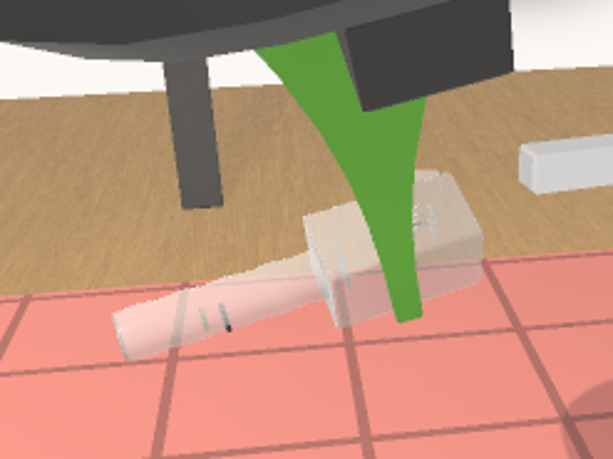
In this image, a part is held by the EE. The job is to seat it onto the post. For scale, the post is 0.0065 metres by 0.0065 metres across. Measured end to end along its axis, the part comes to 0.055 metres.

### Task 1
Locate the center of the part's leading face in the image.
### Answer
x=465, y=227
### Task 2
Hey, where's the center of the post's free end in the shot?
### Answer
x=525, y=169
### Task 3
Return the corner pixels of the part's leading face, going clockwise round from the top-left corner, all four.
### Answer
x=450, y=168, x=484, y=232, x=481, y=284, x=449, y=223
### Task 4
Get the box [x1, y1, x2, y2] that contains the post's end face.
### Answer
[518, 148, 533, 190]
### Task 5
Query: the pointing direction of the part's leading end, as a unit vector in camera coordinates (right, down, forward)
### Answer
[0.93, -0.31, 0.19]
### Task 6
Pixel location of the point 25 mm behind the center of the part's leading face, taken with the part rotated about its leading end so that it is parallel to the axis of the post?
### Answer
x=310, y=249
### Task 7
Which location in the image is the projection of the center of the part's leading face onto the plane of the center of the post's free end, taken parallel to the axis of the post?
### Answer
x=535, y=217
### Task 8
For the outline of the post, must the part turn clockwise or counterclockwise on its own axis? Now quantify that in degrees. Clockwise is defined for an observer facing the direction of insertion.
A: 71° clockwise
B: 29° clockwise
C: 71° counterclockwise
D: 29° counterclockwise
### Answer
D
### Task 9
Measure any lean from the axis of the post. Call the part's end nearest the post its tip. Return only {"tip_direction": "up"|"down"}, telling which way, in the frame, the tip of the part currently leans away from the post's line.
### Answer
{"tip_direction": "up"}
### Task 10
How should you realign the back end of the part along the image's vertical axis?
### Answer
Tilt it up
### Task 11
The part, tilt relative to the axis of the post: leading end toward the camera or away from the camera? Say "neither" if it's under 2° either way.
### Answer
Toward
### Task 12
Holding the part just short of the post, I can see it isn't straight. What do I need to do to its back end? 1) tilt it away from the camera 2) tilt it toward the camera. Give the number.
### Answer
2
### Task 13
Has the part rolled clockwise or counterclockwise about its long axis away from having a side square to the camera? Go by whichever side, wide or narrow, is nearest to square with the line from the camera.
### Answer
Counterclockwise
